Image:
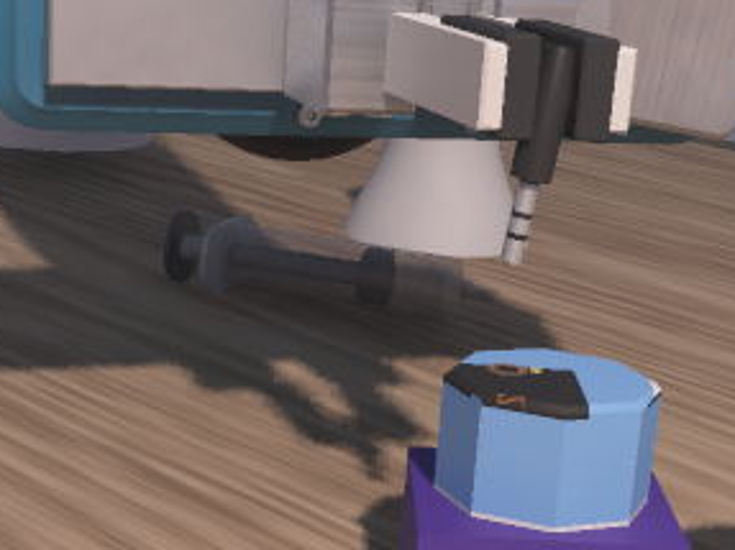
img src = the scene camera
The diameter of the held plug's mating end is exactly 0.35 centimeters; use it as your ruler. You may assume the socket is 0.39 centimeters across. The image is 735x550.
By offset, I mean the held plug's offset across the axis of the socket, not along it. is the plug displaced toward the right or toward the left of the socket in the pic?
toward the left
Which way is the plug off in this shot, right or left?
It's off to the left.
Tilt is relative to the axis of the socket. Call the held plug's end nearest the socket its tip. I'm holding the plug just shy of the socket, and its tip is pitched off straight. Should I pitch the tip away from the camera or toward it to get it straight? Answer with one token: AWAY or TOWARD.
AWAY
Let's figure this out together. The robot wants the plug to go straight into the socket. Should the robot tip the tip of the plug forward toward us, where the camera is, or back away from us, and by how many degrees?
Back away from us, 4 degrees.
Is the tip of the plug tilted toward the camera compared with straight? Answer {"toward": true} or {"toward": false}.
{"toward": true}
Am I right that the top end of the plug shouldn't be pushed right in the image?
Yes
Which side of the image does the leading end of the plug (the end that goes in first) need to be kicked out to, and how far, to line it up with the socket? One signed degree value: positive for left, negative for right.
-8°
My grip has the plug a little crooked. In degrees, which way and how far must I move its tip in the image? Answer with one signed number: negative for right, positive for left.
-8°
